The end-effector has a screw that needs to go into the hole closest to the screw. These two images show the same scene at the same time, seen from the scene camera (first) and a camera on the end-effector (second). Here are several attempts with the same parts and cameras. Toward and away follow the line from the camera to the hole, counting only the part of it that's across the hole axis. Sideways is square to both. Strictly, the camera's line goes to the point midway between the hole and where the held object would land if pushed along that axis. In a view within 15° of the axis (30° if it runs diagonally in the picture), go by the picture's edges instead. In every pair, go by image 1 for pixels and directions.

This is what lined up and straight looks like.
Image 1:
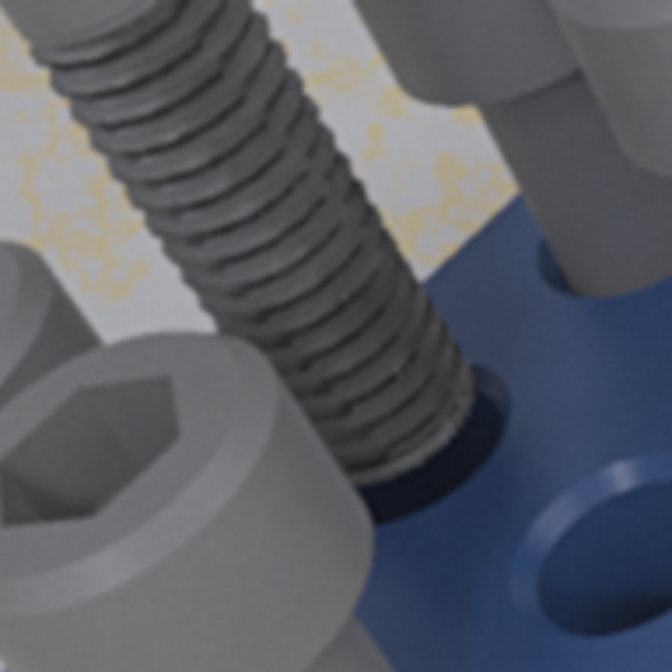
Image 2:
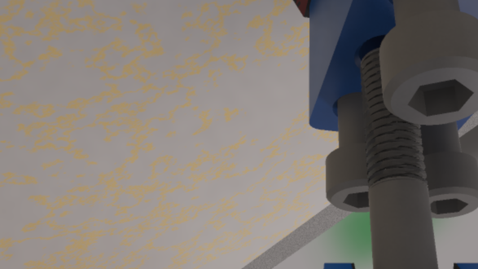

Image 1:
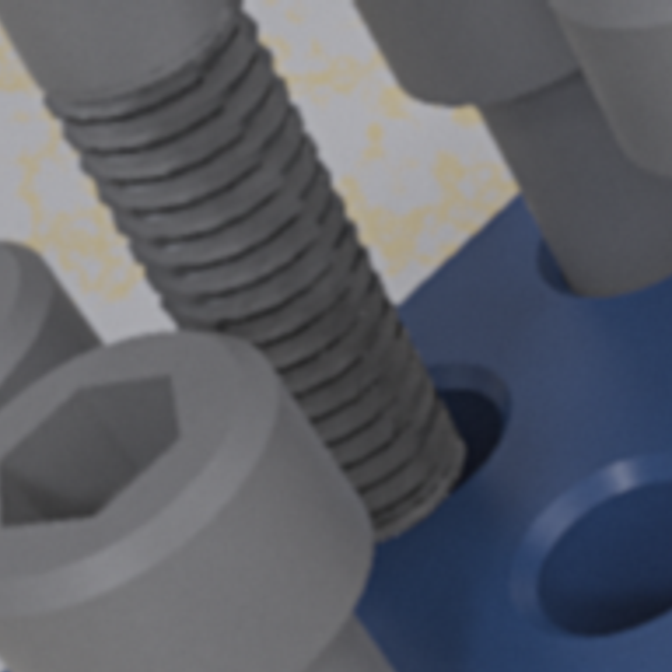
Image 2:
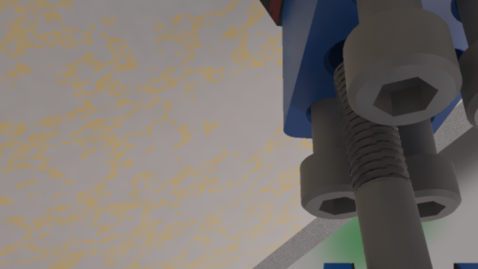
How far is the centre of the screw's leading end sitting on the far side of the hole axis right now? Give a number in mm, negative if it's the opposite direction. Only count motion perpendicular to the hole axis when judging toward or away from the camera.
-4.8
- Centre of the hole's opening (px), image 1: (406, 443)
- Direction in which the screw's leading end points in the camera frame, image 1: [0.29, 0.63, 0.72]

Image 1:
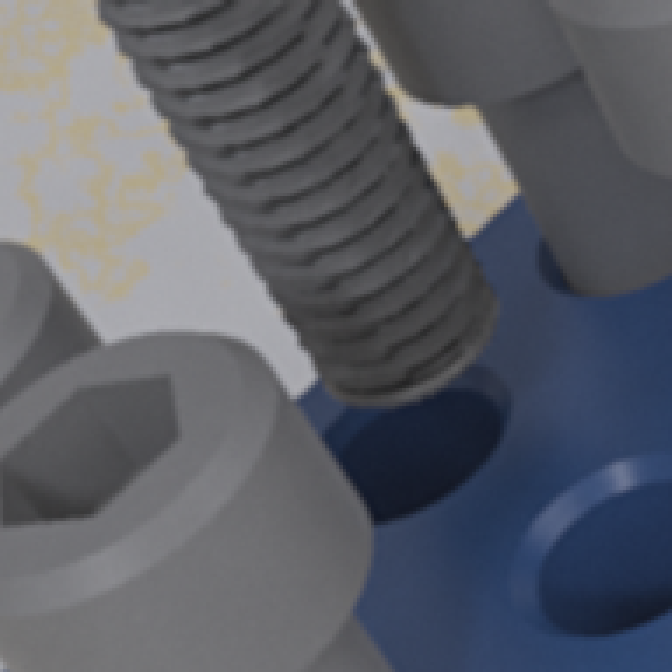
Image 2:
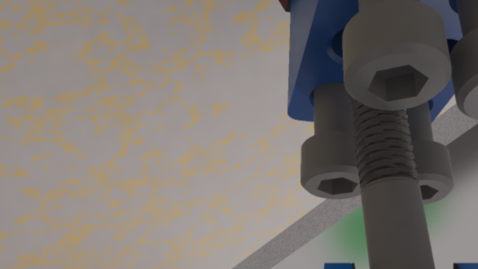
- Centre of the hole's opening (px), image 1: (406, 443)
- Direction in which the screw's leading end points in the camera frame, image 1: [0.32, 0.59, 0.74]

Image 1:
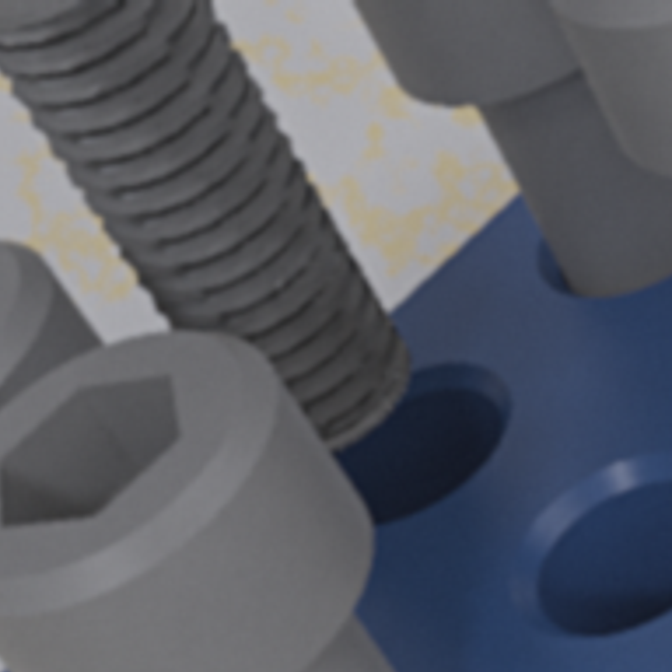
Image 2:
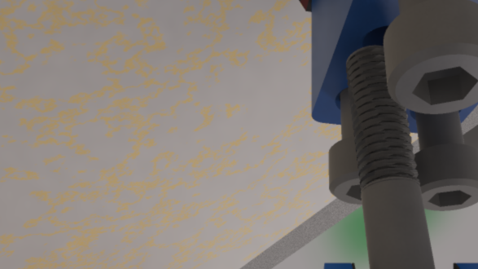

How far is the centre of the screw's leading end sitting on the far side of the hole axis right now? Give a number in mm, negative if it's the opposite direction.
5.6
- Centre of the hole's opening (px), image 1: (406, 443)
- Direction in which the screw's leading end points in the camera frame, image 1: [0.32, 0.59, 0.74]

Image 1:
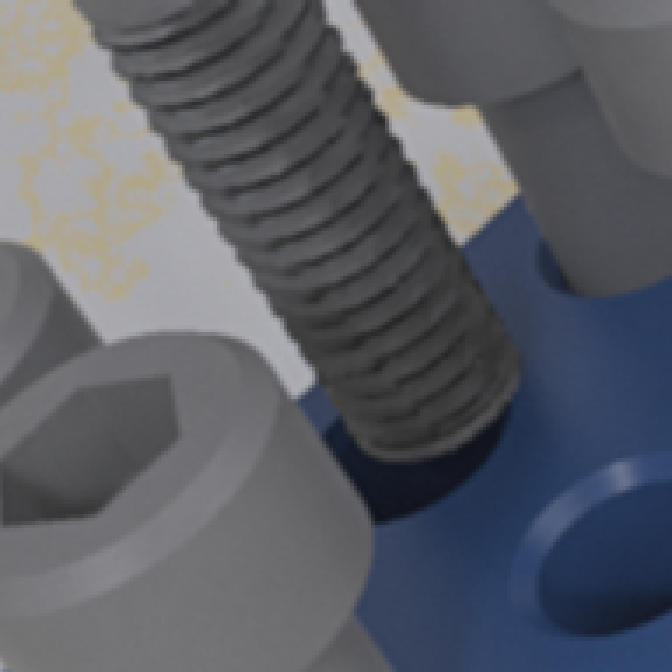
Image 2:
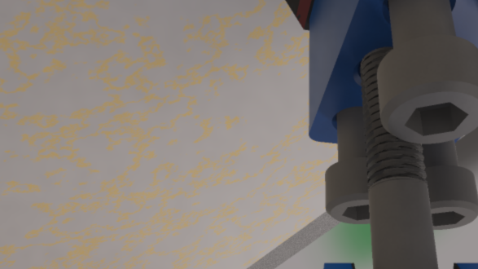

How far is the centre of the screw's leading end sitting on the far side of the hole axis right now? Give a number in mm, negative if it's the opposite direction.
3.3
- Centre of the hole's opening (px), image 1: (406, 443)
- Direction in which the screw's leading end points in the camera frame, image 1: [0.36, 0.61, 0.71]

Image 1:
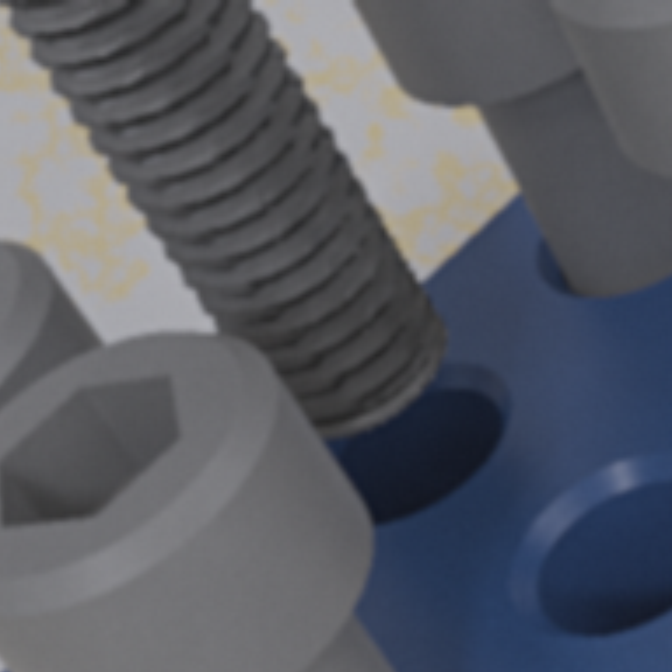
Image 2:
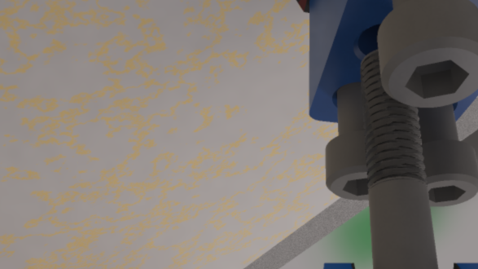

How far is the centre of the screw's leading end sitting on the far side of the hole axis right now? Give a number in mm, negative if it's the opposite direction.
0.0
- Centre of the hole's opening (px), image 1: (406, 443)
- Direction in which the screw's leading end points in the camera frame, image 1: [0.36, 0.61, 0.71]
